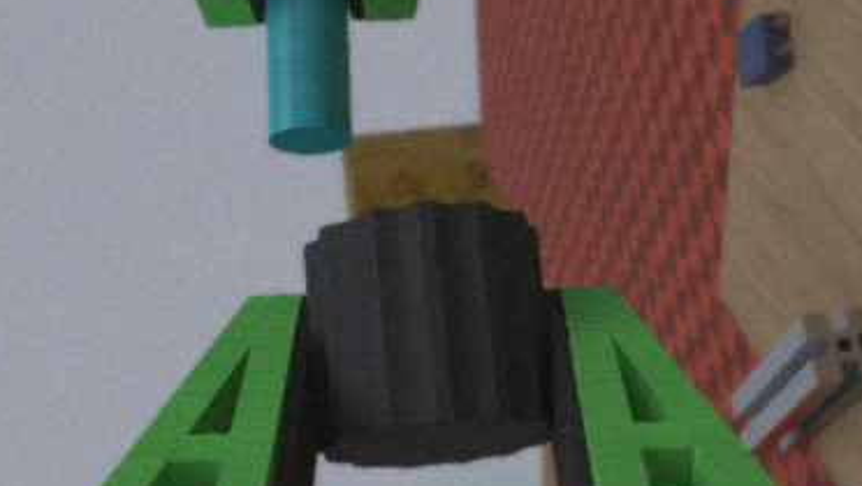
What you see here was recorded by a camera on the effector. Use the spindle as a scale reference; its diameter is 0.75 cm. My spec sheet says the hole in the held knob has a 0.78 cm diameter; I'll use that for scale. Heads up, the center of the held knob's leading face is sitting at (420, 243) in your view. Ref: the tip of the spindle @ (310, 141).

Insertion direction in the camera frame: [-0.04, -0.98, 0.18]
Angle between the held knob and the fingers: 45 degrees
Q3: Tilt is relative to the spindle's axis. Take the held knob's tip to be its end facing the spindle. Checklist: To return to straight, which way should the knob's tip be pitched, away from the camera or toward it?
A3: The tip should be pitched 4° toward the camera.
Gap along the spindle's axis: 9.8 mm
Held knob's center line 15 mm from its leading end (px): (436, 408)
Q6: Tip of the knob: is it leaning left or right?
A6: Left.
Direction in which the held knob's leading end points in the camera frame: [-0.10, -0.96, 0.25]
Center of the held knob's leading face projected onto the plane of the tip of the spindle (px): (416, 137)
